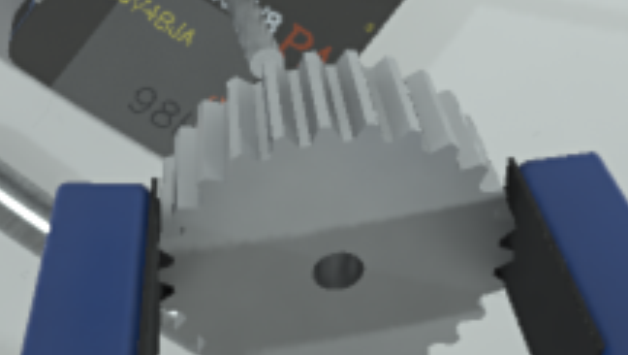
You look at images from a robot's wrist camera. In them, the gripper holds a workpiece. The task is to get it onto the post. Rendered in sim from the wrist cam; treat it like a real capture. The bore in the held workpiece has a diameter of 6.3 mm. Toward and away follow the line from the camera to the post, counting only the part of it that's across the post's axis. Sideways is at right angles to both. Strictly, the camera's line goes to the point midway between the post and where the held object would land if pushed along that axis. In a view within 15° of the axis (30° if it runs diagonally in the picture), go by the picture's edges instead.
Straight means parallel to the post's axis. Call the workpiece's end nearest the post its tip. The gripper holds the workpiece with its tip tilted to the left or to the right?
The tip is tilted to the right.
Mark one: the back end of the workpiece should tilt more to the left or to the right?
right
